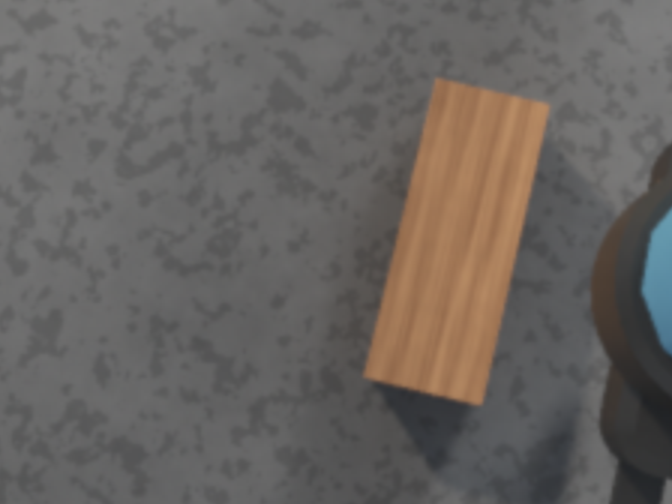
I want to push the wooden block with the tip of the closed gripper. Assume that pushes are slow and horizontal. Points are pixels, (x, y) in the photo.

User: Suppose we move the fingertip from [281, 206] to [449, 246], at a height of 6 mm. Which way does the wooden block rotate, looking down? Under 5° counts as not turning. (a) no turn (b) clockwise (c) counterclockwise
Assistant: a
